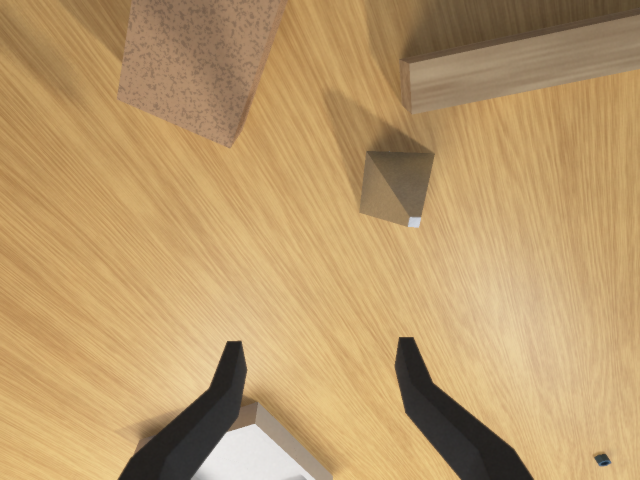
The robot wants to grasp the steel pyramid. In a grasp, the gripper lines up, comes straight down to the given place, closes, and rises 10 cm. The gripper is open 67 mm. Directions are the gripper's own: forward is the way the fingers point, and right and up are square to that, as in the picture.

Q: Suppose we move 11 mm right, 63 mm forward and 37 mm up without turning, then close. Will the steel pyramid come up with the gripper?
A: No.

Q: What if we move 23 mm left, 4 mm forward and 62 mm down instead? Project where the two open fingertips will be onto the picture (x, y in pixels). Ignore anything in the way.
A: (218, 426) and (340, 423)

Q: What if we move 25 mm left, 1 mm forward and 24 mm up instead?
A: (175, 316) and (340, 312)

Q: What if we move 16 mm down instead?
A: (249, 379) and (392, 375)

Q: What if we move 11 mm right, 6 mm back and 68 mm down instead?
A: (280, 449) and (406, 446)
